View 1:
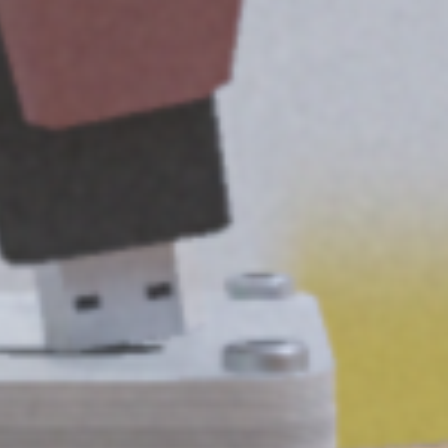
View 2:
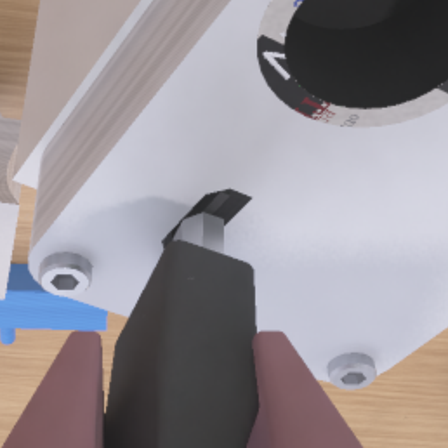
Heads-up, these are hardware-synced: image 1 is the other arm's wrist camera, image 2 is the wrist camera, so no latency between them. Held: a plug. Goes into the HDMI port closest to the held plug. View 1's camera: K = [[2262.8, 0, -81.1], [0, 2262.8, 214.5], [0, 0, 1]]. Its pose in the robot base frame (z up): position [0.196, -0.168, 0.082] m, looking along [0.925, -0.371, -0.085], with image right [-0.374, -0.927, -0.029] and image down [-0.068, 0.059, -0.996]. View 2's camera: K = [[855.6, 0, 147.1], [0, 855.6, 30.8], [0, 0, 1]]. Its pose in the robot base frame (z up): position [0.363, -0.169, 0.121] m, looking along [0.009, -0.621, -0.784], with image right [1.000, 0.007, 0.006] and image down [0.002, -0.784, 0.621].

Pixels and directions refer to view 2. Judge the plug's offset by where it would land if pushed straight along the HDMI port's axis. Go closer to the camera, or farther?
Closer.
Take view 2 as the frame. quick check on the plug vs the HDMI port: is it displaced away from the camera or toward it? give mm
away from the camera, 4 mm
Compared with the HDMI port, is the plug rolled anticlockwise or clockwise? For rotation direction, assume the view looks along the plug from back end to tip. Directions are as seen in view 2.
Anticlockwise
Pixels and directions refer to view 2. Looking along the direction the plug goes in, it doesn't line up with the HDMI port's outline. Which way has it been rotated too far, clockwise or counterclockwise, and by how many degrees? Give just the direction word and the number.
counterclockwise 10
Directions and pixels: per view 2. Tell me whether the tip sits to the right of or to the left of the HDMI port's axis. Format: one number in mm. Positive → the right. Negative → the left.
-2
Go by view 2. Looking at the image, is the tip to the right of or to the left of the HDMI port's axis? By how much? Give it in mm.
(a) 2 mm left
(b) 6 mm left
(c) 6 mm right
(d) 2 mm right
a
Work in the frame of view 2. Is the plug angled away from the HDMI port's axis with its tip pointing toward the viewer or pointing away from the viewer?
Away
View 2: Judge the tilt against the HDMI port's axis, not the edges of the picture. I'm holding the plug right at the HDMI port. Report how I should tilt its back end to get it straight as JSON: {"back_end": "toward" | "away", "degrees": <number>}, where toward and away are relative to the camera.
{"back_end": "away", "degrees": 10}
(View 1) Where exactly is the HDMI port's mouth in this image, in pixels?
[76, 350]
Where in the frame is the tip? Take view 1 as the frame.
[126, 337]
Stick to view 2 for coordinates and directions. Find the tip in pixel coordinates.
[185, 252]
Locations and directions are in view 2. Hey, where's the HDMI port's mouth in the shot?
[200, 225]
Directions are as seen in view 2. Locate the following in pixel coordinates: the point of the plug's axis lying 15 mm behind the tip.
[180, 348]
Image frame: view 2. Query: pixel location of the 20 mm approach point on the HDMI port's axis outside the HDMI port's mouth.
[211, 378]
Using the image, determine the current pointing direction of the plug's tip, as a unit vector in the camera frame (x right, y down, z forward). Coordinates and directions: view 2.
[0.08, -0.47, 0.88]
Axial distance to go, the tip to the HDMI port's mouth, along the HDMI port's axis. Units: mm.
1 mm
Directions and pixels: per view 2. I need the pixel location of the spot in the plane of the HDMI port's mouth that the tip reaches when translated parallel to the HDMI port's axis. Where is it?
[185, 245]
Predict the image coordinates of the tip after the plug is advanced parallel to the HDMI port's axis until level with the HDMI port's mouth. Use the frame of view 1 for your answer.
[126, 349]
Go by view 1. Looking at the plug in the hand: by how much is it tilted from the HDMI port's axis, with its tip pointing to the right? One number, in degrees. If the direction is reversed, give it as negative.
7
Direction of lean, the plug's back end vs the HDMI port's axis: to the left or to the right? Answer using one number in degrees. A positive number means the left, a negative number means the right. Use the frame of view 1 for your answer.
7
